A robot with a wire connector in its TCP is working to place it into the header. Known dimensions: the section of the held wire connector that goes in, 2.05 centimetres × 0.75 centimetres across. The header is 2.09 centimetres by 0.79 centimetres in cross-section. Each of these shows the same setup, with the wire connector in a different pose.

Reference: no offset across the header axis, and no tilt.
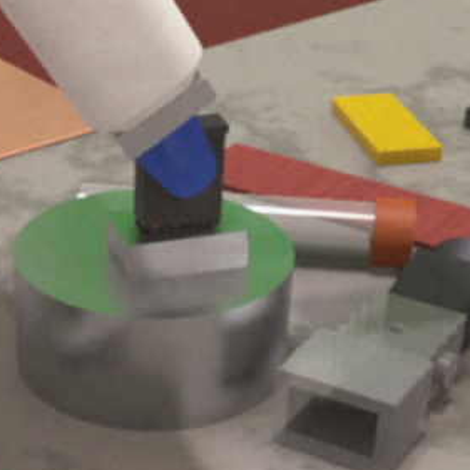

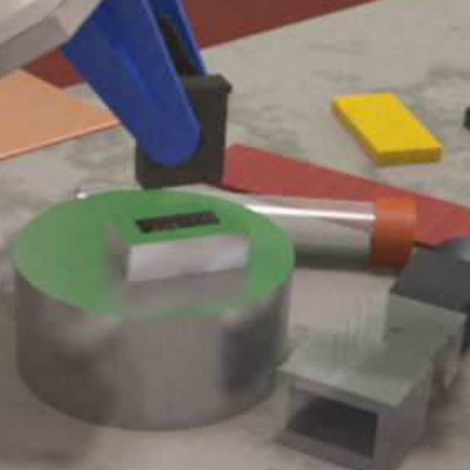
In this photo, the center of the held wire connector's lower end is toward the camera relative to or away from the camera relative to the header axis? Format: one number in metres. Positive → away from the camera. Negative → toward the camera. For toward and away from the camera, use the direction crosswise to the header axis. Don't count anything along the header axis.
0.0000

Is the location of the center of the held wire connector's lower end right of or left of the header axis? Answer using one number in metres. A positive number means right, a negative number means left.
0.0000

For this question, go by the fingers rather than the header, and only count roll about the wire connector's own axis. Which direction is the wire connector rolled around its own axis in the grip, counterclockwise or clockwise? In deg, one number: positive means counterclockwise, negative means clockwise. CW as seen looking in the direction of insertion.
31
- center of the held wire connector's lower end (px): x=178, y=180
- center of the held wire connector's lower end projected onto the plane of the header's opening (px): x=177, y=221
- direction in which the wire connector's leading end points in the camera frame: [-0.02, 0.82, 0.57]

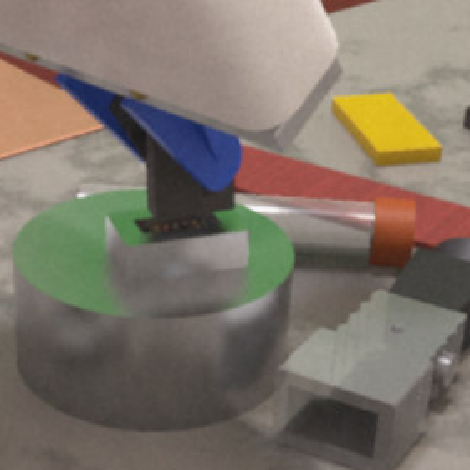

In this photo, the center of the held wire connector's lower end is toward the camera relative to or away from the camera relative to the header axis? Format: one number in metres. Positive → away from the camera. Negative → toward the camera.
0.0013

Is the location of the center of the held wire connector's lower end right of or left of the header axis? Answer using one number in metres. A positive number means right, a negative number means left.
0.0032

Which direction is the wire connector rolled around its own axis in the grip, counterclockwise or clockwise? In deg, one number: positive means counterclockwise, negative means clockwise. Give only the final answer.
-29
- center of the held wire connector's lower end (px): x=190, y=209
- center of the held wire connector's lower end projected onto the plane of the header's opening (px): x=190, y=219
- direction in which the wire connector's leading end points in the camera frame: [0.03, 0.81, 0.58]

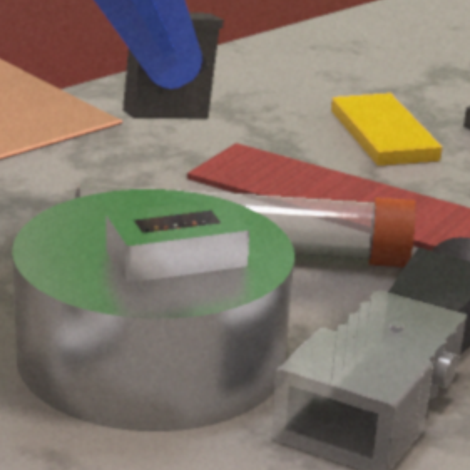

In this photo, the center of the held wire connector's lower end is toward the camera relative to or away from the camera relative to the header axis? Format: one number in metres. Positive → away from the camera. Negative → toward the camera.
0.0175

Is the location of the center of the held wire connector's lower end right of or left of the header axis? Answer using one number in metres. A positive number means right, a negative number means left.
-0.0038

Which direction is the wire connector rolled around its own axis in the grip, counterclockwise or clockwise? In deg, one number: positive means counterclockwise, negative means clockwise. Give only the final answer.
20
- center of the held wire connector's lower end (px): x=165, y=115
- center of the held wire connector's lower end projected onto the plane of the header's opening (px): x=163, y=191
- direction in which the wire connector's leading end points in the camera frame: [-0.10, 0.89, 0.44]

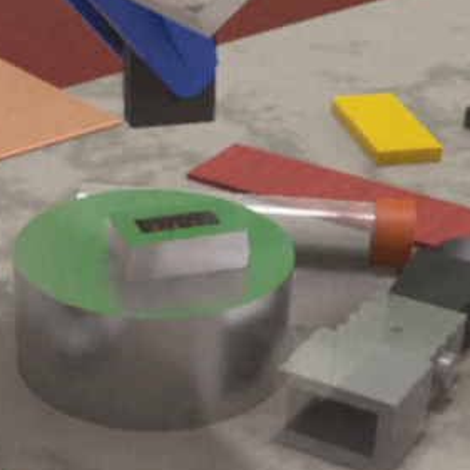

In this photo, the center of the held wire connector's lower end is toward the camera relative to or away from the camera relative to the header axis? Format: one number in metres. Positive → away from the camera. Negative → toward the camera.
-0.0026

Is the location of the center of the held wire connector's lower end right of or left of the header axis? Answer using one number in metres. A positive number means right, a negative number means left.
-0.0028

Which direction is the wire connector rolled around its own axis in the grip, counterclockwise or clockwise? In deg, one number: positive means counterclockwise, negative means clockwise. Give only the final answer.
-20
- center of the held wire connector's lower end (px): x=169, y=120
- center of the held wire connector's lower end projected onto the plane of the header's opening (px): x=166, y=225
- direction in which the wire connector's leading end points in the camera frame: [0.01, 0.86, 0.51]

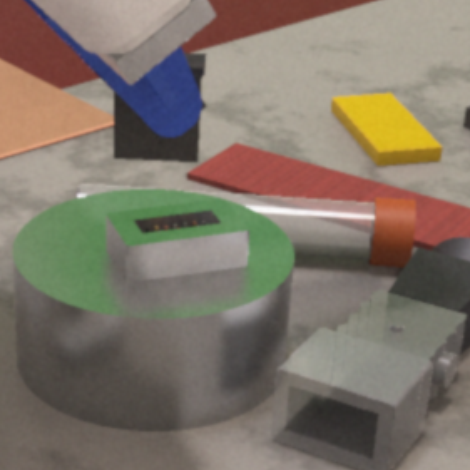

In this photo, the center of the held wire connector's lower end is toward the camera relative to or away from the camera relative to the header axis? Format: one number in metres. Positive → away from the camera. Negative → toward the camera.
0.0037

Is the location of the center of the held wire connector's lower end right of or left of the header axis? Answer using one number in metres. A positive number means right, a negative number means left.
-0.0056

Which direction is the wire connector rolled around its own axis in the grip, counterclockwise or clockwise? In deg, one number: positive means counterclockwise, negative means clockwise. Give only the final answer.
-27
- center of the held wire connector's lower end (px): x=156, y=154
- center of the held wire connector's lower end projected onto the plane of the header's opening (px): x=155, y=214
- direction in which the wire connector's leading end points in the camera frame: [-0.01, 0.79, 0.62]

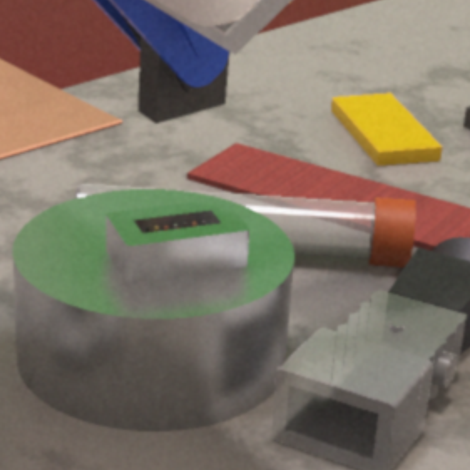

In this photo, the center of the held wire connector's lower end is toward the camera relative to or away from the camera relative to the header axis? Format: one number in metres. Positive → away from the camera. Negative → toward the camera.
0.0000

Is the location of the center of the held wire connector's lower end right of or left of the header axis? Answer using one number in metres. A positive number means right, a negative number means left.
0.0002

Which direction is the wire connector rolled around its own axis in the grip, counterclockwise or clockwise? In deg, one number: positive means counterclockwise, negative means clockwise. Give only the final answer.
0
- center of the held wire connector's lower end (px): x=181, y=108
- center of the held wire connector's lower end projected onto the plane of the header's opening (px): x=178, y=221
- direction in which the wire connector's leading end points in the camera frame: [-0.04, 0.78, 0.63]
